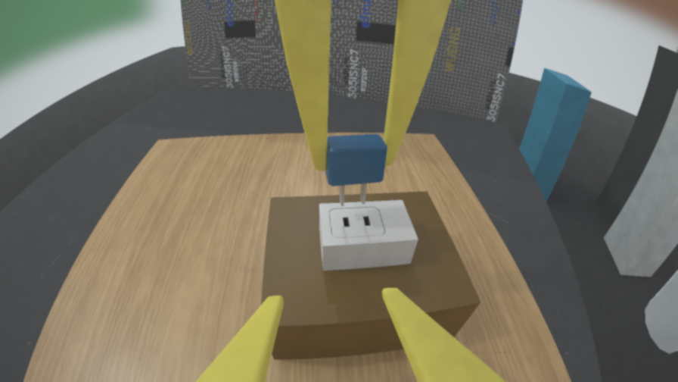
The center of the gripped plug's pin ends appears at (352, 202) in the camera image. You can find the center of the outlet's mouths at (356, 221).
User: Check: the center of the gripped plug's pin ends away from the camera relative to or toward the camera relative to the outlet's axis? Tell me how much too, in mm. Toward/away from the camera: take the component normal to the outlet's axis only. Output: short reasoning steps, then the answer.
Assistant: Tip at (352, 202), outlet at (356, 221)
Gap along the axis ≈ 10.7 mm
Pushed straight in, it lands at (350, 215)
Its miss has a component of 5.4 px away from the camera
Scale that way ≈ 1.11 px/mm
Offset = 5.4 / 1.11 = 4.9 mm
=> Away, 4.9 mm
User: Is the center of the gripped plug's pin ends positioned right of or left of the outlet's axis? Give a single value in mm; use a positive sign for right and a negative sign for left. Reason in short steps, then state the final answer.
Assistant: Tip at (352, 202), outlet at (356, 221)
Gap along the axis ≈ 10.7 mm
Pushed straight in, it lands at (350, 215)
Its miss has a component of 6.1 px left
Scale that way ≈ 1.63 px/mm
Offset = 6.1 / 1.63 = 3.7 mm
=> -3.7
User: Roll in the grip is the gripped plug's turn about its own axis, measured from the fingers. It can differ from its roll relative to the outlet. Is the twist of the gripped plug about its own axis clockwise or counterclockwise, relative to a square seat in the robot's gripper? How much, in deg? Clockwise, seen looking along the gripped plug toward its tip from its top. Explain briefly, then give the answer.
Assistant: Across its tip, its midline runs from (340, 203) to (363, 201)
Square in the fingers, that would run from (340, 203) to (363, 201)
So it's rolled about 0°
=> 0 degrees
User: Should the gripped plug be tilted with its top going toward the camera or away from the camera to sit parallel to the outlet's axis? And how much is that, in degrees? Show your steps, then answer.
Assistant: If it were straight, the gripped plug would be seen about 50° from end-on
It's seen about 51° from end-on
Its top leans 51 - 50 = 1° away from the camera, so its tip points toward the camera
=> Toward, 1 degree
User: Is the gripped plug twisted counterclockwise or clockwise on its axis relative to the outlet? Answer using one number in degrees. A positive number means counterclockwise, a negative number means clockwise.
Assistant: 4
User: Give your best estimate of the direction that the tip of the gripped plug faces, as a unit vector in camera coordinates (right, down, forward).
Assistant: [-0.03, 0.81, 0.58]
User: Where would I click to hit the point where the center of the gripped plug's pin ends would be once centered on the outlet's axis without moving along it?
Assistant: (357, 208)
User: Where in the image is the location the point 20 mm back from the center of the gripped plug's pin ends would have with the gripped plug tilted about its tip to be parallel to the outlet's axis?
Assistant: (354, 174)
